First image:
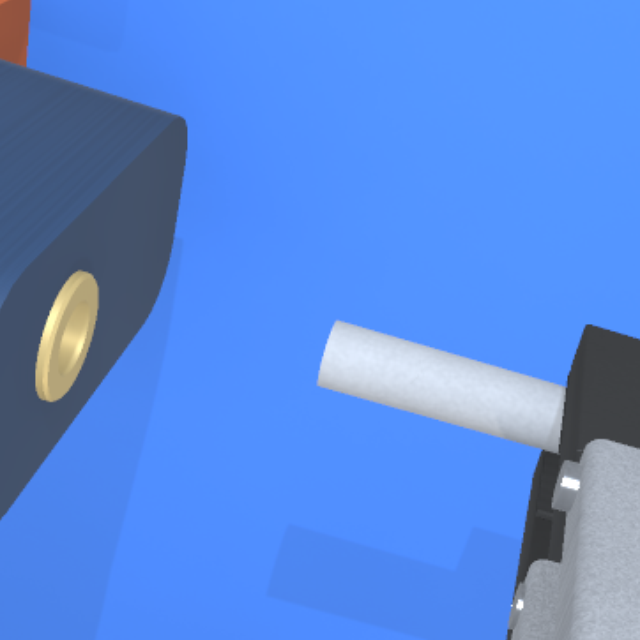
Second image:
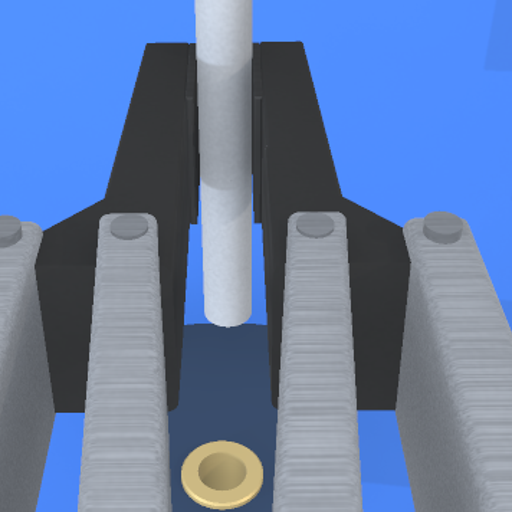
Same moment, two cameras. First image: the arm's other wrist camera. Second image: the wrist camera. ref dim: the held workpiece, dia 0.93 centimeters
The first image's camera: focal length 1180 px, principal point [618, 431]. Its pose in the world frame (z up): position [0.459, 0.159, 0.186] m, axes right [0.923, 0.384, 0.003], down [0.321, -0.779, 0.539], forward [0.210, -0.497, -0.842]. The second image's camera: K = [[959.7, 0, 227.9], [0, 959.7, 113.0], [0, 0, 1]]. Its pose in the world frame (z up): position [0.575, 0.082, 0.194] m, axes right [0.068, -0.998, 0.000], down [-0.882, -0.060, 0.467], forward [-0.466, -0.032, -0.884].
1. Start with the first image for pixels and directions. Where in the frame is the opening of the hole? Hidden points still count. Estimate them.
[74, 338]

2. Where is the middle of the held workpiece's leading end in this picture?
[327, 353]

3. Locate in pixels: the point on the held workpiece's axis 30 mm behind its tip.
[540, 414]

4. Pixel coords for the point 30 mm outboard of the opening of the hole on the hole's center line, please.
[321, 407]

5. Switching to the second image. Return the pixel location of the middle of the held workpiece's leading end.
[228, 310]

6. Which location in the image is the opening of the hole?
[222, 470]

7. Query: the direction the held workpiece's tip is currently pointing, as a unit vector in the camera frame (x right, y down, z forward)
[0.01, 0.87, 0.49]

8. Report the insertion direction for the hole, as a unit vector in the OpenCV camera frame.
[-0.01, 0.88, 0.47]

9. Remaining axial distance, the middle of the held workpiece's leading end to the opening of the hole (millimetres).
28.0 mm

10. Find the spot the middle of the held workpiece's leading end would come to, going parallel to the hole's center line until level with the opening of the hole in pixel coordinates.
[227, 415]

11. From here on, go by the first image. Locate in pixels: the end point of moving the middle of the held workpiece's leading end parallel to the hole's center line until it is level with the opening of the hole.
[116, 292]

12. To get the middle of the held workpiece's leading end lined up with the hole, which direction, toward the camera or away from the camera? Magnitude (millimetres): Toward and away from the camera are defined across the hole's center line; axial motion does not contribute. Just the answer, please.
toward, 12.7 mm

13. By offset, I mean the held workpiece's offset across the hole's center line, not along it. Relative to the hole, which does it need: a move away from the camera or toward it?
toward

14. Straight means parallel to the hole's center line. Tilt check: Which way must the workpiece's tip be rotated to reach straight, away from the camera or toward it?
The tip must be rotated 2.0° toward the camera.

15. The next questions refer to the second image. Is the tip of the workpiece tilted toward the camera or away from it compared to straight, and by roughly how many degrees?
Away from the camera, 1.7°

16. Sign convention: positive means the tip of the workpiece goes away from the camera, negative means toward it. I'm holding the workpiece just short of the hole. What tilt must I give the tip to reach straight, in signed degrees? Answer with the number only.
-1.7
